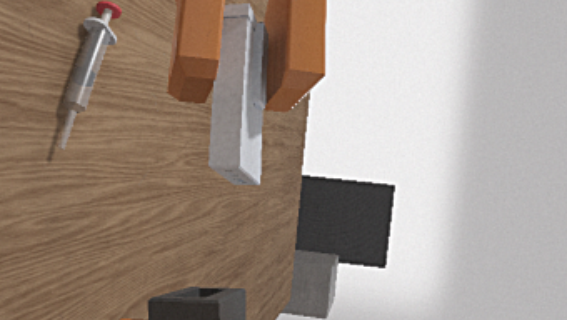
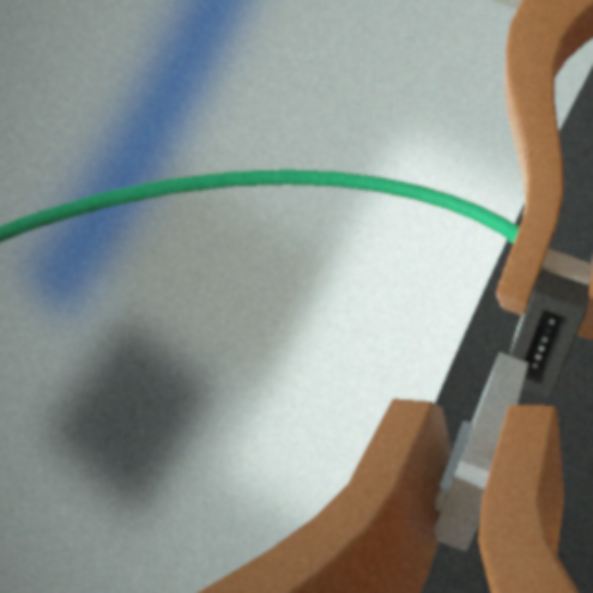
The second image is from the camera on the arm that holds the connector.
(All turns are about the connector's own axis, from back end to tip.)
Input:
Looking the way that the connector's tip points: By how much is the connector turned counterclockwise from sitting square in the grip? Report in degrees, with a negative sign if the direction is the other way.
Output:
-24
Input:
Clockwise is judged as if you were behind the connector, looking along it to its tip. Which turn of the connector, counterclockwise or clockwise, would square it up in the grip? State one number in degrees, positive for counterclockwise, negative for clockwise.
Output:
+24
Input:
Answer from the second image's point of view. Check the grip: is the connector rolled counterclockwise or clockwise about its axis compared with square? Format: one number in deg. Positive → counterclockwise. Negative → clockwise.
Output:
-24
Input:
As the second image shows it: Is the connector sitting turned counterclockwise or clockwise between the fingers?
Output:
clockwise
